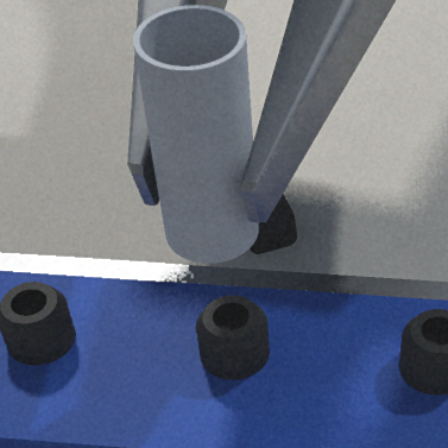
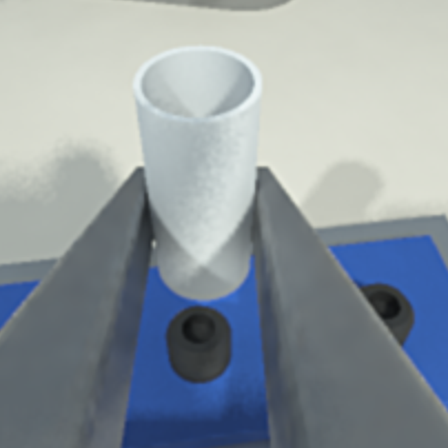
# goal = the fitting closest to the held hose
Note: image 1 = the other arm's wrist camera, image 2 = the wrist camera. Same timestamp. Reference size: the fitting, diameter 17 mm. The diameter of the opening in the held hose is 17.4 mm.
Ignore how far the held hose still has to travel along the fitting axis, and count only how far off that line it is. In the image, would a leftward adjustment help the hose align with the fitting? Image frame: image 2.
Yes
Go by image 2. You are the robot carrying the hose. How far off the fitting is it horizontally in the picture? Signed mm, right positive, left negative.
+2.0 mm
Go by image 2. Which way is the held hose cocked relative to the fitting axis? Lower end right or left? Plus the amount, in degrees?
0°
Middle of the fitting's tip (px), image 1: (230, 316)
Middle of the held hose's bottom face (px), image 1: (212, 230)
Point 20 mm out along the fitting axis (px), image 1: (224, 255)
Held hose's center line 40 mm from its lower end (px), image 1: (193, 68)
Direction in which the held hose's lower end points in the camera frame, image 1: [0.02, 0.62, 0.78]
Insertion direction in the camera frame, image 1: [0.02, 0.62, 0.78]
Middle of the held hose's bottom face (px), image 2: (204, 261)
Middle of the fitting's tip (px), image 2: (198, 328)
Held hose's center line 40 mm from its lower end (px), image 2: (198, 115)
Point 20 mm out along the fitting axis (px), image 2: (196, 283)
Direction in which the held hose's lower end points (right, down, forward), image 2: [0.01, 0.68, 0.73]
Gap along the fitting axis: 0.0275 m
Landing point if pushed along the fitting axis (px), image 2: (206, 326)
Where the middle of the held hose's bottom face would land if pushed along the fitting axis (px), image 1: (222, 316)
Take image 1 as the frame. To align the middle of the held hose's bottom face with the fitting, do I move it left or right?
Right
